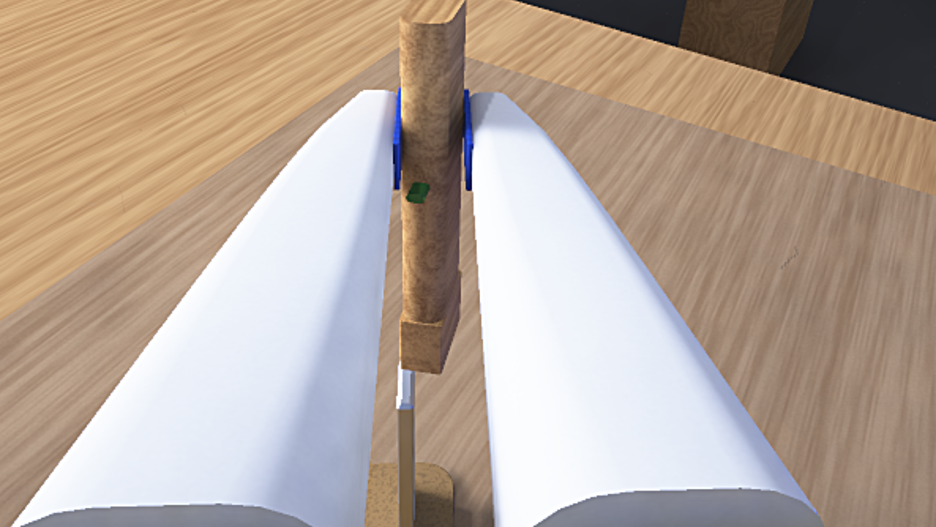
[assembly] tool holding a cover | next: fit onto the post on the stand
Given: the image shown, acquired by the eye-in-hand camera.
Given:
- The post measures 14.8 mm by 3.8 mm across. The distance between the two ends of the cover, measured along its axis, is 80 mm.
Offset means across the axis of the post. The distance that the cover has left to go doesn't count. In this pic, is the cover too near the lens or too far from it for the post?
Too far

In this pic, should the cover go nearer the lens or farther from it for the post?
Nearer

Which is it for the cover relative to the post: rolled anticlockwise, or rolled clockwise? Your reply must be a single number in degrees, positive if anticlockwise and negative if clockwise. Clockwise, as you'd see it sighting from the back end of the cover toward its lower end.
-13

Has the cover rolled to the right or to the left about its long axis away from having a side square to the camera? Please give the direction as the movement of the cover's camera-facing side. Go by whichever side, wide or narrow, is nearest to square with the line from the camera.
Left

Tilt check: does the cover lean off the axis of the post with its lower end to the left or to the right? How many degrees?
0 degrees

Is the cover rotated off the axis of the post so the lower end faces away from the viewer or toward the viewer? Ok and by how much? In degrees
Toward, 5 degrees

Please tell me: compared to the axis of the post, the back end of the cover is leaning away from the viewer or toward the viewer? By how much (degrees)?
Away, 5 degrees

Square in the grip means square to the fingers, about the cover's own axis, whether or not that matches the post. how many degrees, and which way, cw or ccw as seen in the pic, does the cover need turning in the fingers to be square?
13° ccw

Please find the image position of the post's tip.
(406, 380)

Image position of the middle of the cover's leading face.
(431, 342)

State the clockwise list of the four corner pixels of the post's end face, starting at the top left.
(402, 359), (412, 359), (410, 403), (400, 403)

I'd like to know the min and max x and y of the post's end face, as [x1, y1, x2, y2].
[400, 359, 412, 403]

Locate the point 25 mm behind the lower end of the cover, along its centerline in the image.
(432, 252)

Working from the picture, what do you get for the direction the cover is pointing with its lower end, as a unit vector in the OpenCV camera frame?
[-0.06, 0.87, 0.49]

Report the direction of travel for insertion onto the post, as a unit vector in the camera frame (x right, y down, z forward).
[-0.07, 0.82, 0.56]

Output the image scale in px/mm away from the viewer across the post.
3.4

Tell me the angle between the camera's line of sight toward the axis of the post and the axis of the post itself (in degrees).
41 degrees

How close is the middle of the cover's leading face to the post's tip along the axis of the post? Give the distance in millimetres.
9 mm

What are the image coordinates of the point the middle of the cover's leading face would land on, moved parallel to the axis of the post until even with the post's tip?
(430, 370)
